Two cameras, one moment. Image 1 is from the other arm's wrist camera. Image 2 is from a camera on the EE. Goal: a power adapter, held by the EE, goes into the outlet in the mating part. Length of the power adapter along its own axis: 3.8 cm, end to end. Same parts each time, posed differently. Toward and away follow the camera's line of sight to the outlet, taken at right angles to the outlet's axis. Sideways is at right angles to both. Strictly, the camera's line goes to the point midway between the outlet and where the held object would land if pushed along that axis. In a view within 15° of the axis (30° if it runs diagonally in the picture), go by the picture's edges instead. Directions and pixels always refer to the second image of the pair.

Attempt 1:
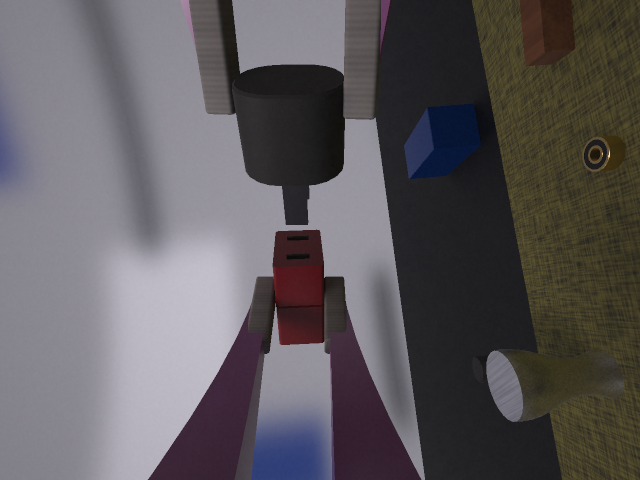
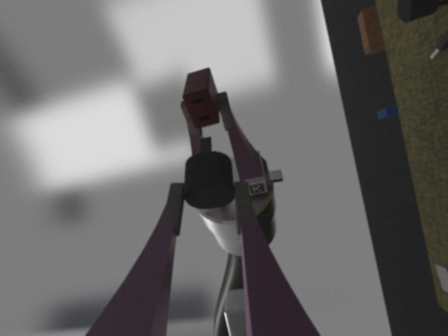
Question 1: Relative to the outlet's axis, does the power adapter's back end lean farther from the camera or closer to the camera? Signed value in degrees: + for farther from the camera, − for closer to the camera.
10.3
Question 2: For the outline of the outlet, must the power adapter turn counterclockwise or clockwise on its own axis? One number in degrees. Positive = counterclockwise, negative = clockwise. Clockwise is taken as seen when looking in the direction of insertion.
3.9
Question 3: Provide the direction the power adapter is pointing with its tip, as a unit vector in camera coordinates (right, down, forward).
[-0.05, -0.78, 0.62]

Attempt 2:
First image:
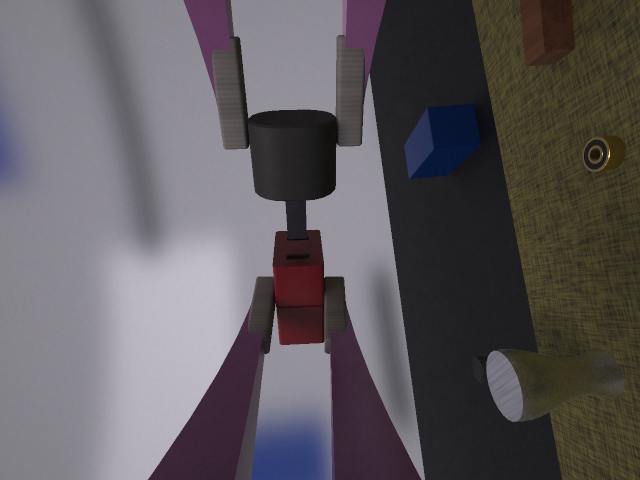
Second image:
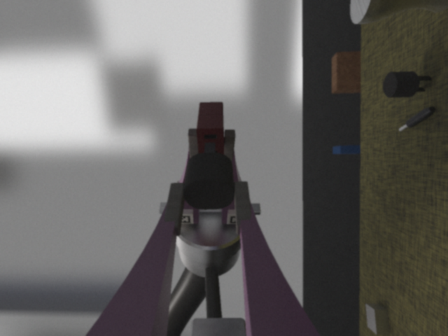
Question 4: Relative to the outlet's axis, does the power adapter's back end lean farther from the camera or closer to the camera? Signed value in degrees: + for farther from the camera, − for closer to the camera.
0.0
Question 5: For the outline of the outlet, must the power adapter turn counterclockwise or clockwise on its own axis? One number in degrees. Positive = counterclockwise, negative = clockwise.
0.0
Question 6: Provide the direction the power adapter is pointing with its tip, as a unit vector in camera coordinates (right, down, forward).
[-0.02, -0.66, 0.75]

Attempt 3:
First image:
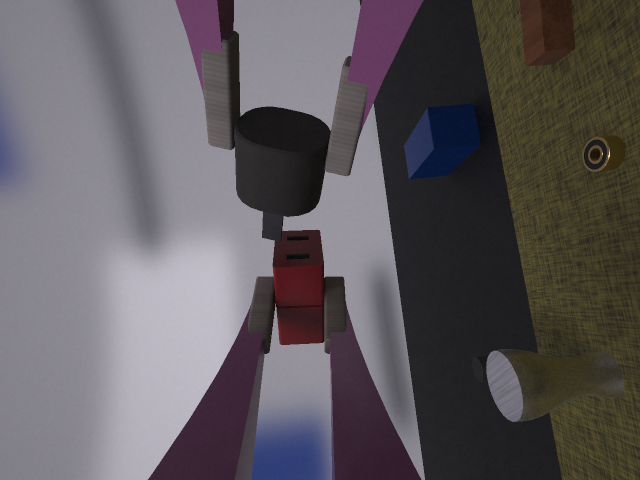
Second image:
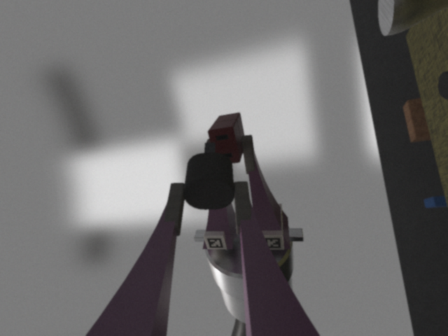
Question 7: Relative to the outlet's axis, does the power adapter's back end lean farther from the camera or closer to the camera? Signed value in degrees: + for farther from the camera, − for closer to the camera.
8.1
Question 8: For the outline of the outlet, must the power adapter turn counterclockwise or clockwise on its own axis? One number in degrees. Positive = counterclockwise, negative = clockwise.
12.8
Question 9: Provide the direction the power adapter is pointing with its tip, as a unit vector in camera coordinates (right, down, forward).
[-0.02, -0.66, 0.75]
